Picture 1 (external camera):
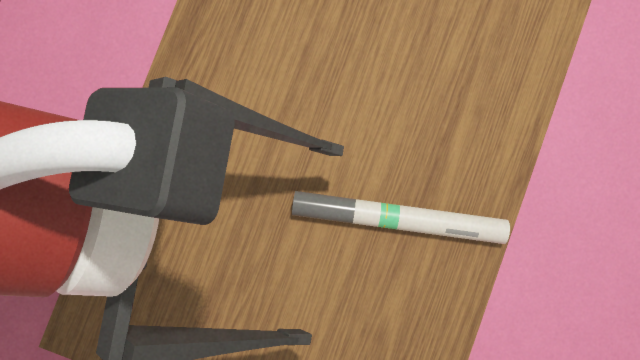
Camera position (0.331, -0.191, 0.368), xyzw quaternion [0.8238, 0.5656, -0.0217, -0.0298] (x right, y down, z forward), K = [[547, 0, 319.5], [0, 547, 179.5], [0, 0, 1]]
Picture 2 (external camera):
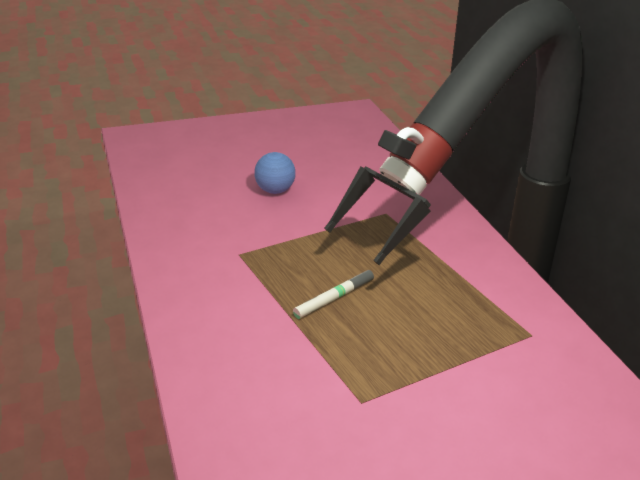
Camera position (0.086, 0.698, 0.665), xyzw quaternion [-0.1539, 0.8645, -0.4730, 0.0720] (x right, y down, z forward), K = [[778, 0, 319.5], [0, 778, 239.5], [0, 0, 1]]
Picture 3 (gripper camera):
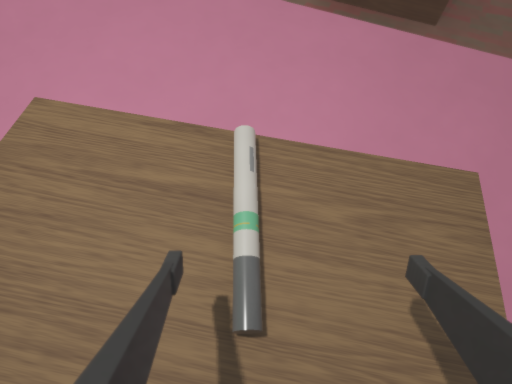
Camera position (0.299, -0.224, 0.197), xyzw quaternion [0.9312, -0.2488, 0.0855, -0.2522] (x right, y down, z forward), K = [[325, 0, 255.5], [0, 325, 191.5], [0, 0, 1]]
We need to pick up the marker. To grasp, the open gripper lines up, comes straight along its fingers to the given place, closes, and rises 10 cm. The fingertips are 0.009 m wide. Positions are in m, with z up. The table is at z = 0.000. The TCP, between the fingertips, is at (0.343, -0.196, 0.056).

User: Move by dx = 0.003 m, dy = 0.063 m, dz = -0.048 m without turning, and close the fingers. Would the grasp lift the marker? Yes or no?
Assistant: Yes

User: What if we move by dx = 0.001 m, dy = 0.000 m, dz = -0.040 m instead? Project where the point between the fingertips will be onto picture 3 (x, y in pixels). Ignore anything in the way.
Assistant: (288, 285)
